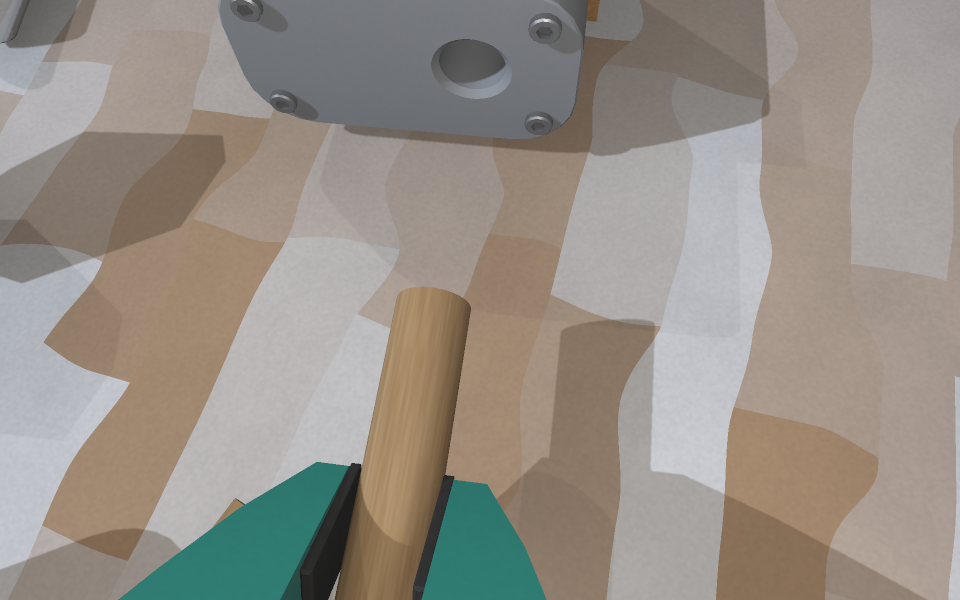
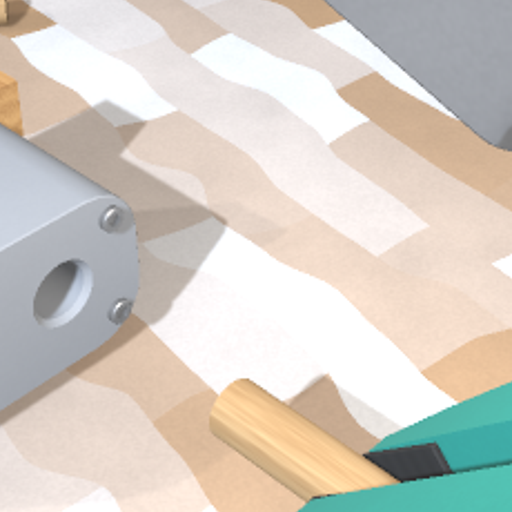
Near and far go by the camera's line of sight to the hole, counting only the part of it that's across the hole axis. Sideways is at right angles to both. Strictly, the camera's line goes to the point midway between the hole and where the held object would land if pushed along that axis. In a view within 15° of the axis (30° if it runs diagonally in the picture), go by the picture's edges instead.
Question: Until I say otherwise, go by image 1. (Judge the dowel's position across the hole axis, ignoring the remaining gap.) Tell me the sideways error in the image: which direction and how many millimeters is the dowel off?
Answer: Right, 0.7 mm

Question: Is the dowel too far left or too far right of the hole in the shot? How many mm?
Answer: Right, 0.7 mm
